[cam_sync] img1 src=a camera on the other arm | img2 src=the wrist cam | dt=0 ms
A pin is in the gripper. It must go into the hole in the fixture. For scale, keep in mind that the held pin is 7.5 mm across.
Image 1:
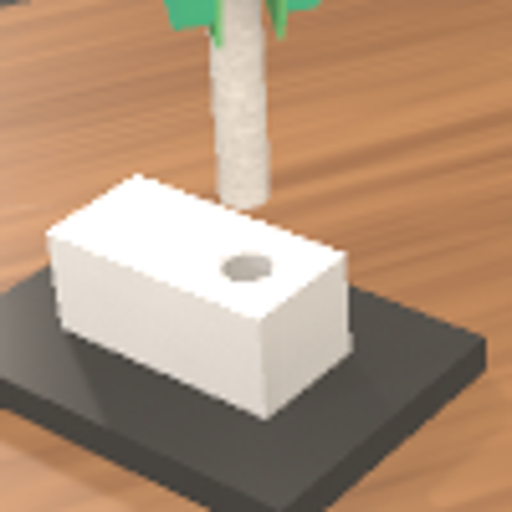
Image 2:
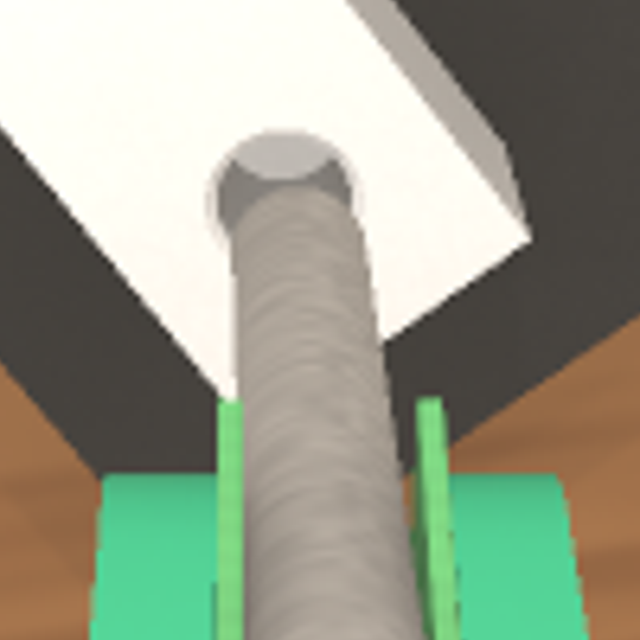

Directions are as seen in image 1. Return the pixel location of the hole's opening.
(247, 264)

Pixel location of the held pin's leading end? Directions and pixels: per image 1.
(244, 195)

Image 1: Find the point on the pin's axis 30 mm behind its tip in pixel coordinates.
(234, 13)

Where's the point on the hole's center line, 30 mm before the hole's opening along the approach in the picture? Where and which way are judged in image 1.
(232, 87)

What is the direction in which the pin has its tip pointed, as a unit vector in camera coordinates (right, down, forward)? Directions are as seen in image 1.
[0.02, 0.79, 0.62]

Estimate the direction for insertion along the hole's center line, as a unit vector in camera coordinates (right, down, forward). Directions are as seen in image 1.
[0.05, 0.81, 0.58]

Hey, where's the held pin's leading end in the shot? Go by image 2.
(298, 250)

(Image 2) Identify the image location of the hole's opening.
(284, 205)

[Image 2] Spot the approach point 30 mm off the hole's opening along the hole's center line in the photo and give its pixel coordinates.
(293, 403)

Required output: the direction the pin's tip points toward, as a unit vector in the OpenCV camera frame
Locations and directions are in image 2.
[-0.02, -0.33, 0.94]

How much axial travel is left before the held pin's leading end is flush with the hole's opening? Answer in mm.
11 mm

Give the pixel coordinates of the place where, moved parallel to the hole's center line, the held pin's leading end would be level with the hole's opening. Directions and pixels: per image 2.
(295, 185)

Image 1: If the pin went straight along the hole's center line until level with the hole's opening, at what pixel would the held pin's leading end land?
(249, 259)

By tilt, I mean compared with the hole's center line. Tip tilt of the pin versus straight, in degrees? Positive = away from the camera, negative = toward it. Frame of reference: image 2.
-3°

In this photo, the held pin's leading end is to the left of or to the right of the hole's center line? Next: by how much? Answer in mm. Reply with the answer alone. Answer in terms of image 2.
right, 1 mm

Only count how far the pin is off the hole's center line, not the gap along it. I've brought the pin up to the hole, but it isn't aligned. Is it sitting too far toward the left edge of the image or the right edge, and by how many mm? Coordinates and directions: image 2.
The right edge, 1 mm

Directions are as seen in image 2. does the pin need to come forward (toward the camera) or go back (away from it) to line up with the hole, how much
back, 1 mm

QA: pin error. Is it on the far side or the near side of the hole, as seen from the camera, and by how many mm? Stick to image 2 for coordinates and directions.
Near side, 1 mm

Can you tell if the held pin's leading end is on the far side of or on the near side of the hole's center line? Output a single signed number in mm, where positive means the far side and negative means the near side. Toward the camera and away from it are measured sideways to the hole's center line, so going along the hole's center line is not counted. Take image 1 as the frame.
1

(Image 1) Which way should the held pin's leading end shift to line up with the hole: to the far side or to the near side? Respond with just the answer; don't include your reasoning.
near side
